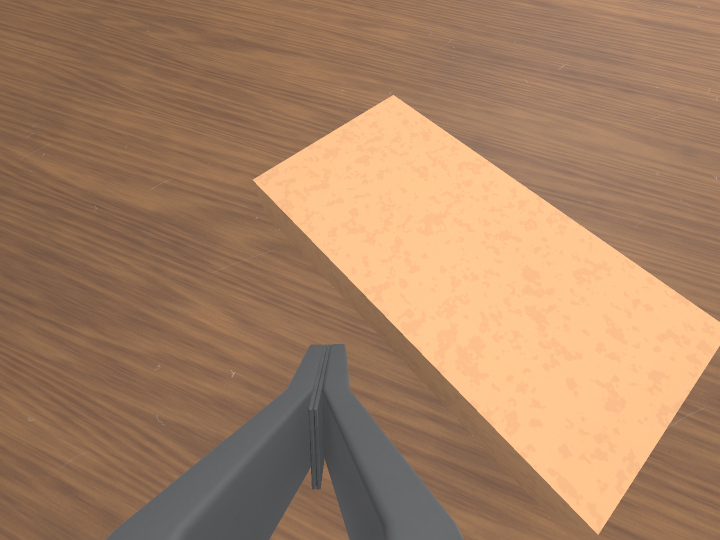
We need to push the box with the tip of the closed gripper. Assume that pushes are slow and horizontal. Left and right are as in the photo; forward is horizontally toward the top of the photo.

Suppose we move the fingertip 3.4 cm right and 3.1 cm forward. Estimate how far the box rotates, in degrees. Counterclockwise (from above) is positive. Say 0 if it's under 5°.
0

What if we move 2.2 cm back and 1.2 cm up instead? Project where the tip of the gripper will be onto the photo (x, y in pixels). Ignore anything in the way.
(321, 446)
